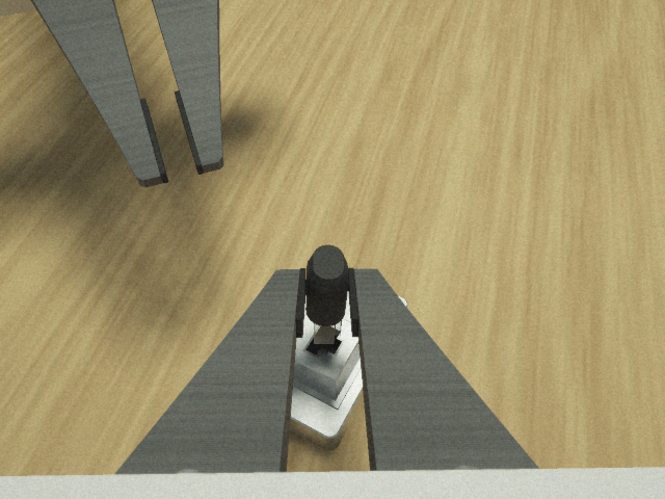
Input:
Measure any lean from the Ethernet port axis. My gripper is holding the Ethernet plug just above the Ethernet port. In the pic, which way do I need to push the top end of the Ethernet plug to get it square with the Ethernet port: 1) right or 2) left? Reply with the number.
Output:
2

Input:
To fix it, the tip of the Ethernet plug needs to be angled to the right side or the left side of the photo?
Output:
It needs to be angled to the right side.

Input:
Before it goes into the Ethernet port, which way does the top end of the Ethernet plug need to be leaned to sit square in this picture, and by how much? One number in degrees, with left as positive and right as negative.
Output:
3°

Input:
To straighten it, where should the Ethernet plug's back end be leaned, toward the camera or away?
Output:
It should be leaned toward the camera.

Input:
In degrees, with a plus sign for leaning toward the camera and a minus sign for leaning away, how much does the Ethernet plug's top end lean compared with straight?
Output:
-2°

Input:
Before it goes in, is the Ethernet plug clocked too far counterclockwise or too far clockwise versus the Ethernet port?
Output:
counterclockwise

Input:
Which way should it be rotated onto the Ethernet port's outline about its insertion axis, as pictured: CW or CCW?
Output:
CW
